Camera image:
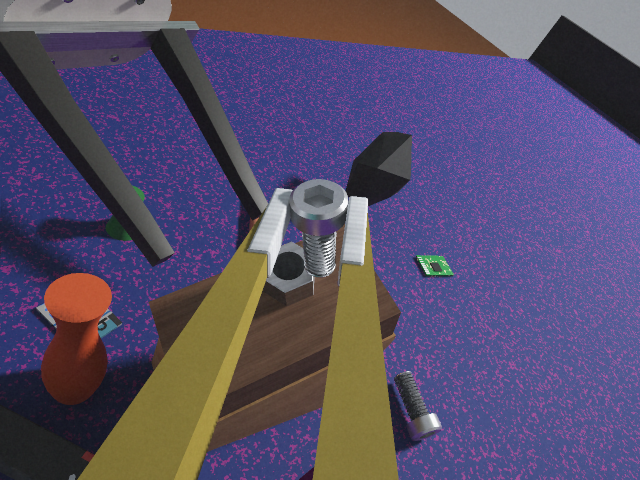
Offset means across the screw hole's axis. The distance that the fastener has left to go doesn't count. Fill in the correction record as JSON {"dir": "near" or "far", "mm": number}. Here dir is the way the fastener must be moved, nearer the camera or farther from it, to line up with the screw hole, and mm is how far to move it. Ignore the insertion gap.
{"dir": "far", "mm": 4.3}
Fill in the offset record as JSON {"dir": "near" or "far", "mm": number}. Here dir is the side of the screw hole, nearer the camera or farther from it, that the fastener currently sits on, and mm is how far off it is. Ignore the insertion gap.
{"dir": "near", "mm": 4.3}
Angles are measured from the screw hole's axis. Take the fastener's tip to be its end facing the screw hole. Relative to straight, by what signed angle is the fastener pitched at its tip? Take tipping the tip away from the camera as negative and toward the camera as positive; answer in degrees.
+8°
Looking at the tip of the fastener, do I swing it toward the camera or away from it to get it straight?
Away
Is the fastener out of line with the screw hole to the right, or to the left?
right
